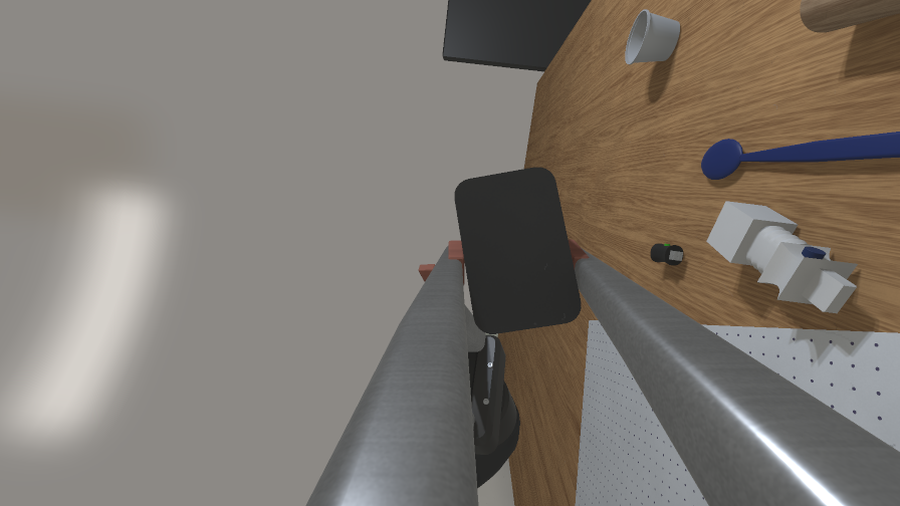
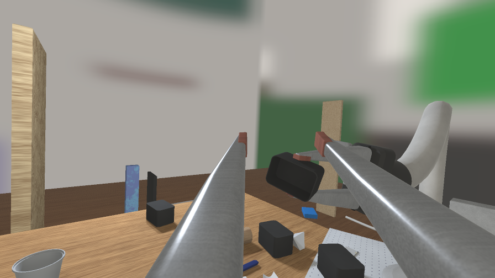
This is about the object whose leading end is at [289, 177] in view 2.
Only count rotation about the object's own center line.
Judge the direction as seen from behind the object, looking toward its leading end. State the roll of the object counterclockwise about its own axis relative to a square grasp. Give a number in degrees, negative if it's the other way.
+8

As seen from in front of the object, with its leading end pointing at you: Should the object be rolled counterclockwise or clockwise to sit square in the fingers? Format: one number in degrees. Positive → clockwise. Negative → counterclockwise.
-8

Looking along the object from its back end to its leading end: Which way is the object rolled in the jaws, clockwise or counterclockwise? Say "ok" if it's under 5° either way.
Counterclockwise

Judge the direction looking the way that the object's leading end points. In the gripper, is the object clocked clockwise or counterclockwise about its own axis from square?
Counterclockwise
